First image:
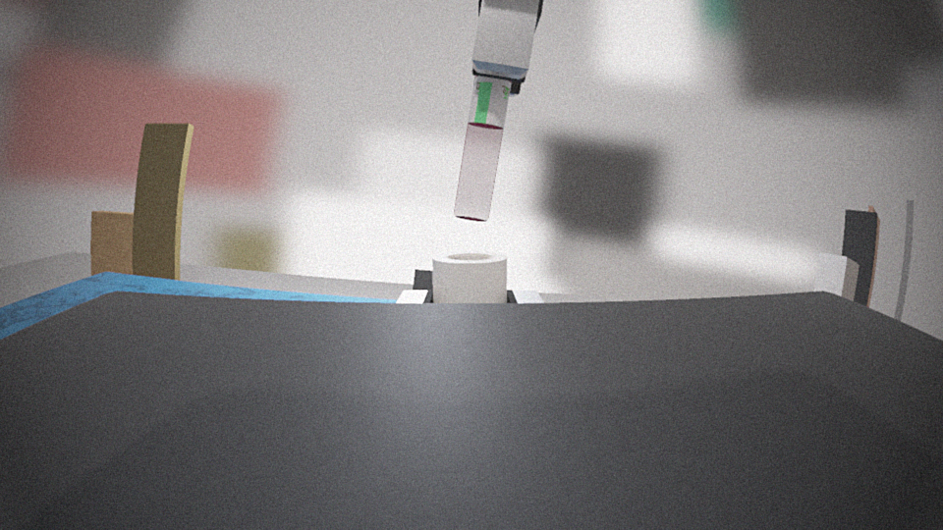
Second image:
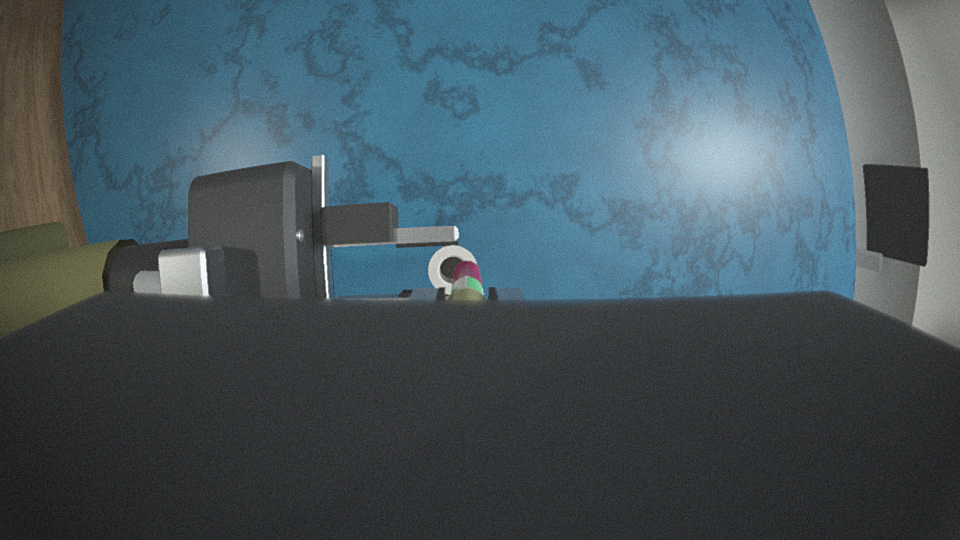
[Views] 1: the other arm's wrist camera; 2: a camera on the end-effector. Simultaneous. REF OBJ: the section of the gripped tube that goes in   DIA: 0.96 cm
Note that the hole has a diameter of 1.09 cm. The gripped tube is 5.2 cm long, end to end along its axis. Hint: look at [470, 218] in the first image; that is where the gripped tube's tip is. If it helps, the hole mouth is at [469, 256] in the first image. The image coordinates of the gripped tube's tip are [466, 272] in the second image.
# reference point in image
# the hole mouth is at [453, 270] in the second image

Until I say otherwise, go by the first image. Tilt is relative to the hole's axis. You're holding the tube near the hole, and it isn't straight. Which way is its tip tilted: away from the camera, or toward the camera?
away

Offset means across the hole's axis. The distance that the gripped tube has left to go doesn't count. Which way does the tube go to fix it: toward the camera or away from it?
Toward the camera, 5 mm.

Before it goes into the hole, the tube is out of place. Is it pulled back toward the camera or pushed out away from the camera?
Pushed out

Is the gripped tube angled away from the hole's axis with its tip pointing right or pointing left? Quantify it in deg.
9.3 deg left
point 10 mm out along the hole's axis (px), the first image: [469, 217]
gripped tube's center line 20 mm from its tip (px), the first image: [482, 145]
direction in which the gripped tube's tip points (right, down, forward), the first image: [-0.16, 0.96, 0.25]
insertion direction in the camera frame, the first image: [0.01, 0.98, 0.18]
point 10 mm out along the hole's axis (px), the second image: [453, 272]
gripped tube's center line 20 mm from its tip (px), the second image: [466, 287]
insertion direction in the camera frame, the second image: [-0.09, -0.07, 0.99]
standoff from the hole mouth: 10 mm
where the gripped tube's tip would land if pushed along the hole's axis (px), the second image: [465, 270]
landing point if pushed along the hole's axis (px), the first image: [470, 253]
